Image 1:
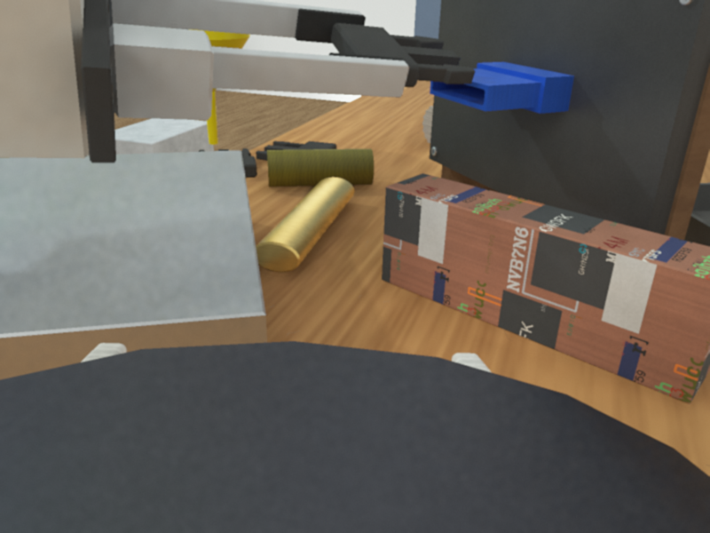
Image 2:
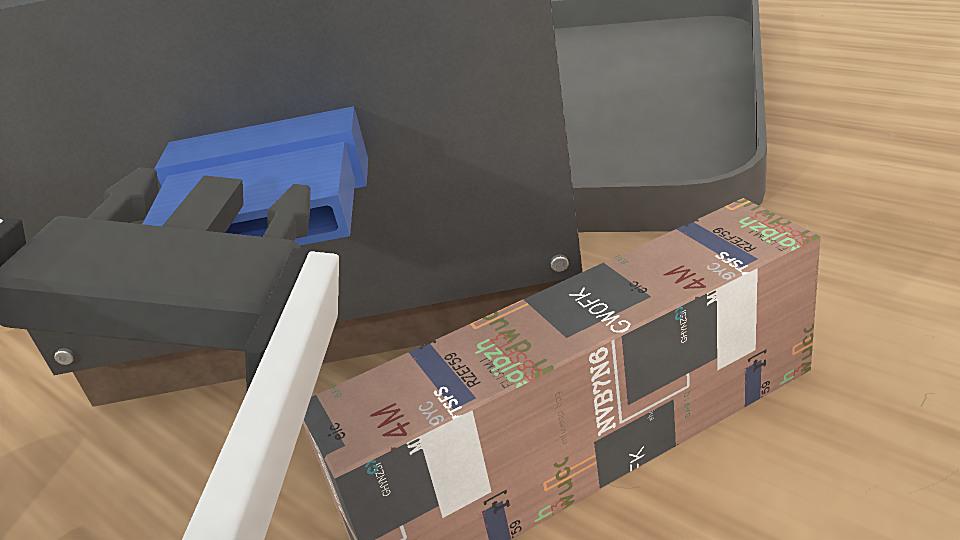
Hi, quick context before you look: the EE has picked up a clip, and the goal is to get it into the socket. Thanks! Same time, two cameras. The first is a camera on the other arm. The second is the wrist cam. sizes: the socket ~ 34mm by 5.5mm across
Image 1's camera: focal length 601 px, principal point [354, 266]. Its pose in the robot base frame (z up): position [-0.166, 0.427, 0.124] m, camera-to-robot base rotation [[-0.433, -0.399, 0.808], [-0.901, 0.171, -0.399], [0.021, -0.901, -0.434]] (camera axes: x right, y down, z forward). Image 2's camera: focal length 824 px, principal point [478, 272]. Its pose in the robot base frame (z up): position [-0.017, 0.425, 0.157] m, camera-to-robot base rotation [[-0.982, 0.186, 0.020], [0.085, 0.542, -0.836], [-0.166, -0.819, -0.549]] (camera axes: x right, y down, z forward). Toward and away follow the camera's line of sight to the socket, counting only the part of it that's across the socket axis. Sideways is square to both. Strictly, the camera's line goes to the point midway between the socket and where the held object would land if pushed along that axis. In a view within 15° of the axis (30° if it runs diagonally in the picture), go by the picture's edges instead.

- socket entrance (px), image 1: [456, 90]
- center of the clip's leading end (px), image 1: [455, 60]
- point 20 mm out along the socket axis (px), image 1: [411, 92]
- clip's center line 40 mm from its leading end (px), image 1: [353, 52]
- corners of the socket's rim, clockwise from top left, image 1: [433, 75], [485, 89], [483, 105], [432, 90]
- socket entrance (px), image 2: [245, 234]
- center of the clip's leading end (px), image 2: [224, 189]
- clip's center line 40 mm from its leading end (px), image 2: [136, 308]
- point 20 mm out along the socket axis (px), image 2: [226, 296]
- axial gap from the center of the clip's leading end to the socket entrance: 2.0 mm
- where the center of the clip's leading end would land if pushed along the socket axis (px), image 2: [226, 183]
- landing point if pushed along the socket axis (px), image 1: [459, 60]
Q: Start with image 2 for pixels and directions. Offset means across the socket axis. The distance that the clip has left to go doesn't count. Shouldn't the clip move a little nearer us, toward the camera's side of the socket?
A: No
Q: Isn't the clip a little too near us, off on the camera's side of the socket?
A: Yes
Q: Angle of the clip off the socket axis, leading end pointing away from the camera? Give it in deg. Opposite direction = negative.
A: 1
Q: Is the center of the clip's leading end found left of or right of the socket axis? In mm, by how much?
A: left, 5.8 mm
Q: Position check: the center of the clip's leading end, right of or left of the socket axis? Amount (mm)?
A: left, 5.8 mm
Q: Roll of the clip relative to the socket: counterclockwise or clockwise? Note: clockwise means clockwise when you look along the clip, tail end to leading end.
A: clockwise
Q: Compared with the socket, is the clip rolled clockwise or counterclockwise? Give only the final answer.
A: clockwise
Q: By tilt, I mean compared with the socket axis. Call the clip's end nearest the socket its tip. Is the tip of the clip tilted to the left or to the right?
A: The tip is tilted to the right.
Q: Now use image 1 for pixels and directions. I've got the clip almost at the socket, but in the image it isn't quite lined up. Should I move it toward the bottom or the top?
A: bottom
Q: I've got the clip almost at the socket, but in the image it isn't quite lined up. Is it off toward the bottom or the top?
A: top
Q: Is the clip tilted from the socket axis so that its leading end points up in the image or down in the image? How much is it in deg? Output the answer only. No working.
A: down, 6°
